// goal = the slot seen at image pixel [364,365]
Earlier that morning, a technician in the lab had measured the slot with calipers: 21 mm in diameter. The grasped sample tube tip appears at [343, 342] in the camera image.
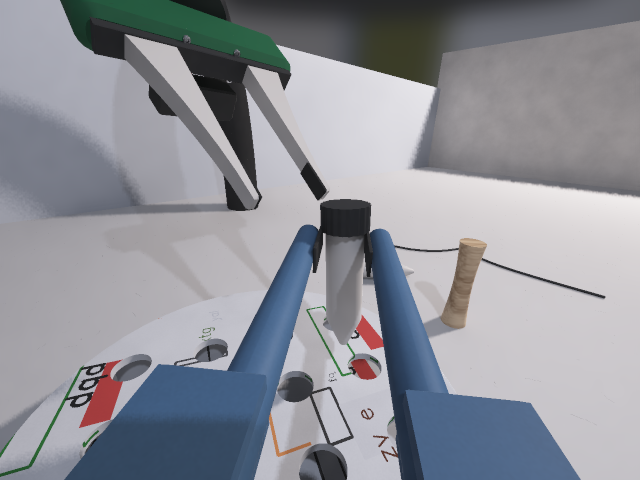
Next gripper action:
Swing the grasped sample tube's top 3° to the right, pivoting on its tip. Shift the grasped sample tube 13.7 mm to the right and 8.6 mm further from the camera. Then guide it straight in.
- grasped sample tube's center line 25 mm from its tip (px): [343, 304]
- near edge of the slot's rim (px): [363, 379]
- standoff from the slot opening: 23.3 mm
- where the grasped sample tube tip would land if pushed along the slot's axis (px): [340, 372]
